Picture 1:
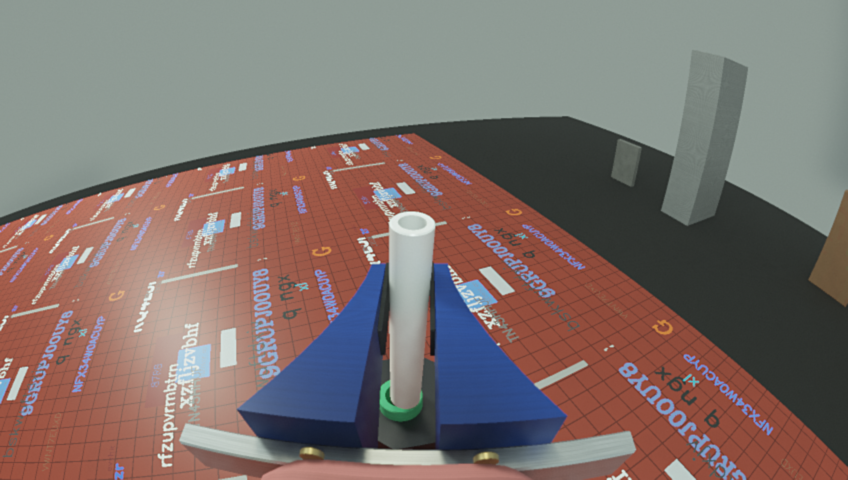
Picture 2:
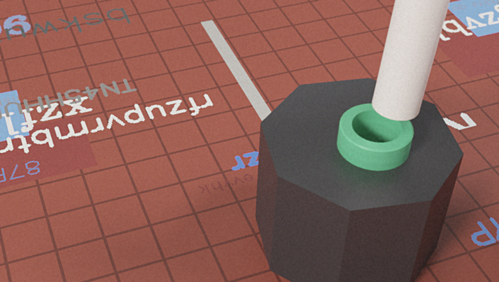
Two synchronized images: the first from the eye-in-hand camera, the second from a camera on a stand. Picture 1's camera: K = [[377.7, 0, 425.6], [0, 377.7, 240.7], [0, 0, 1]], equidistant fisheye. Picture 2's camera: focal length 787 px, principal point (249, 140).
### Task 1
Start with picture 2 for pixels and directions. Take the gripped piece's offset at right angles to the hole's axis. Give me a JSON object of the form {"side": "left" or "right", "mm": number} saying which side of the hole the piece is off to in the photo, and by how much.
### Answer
{"side": "right", "mm": 4.1}
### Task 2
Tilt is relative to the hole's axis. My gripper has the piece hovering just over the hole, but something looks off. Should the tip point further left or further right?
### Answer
Further right.
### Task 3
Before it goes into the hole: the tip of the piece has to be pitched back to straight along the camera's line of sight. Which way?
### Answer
Away from the lens
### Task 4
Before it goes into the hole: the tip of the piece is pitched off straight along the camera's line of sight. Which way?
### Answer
Toward the lens
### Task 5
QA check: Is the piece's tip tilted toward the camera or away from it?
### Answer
The tip is tilted 4° toward the camera.
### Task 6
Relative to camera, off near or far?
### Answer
Far
